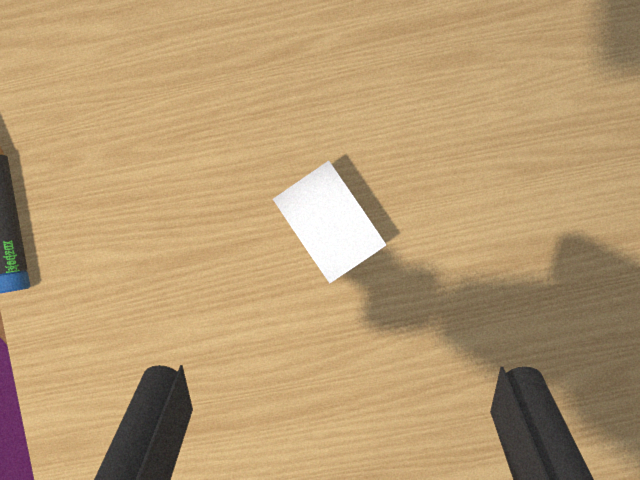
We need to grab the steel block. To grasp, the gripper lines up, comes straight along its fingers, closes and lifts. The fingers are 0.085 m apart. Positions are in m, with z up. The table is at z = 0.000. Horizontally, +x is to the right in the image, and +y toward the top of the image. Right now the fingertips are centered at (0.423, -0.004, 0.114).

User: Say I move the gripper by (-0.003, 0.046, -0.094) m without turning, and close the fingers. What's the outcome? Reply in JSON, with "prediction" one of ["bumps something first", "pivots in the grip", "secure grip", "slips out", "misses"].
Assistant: {"prediction": "slips out"}

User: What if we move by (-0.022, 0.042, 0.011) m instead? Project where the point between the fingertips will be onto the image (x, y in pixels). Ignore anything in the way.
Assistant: (254, 236)

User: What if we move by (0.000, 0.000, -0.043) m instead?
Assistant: (339, 350)

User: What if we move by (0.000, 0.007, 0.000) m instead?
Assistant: (339, 364)

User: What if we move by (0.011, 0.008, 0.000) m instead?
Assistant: (377, 358)

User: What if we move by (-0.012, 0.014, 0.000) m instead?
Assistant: (296, 337)

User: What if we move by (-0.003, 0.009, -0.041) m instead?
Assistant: (331, 328)
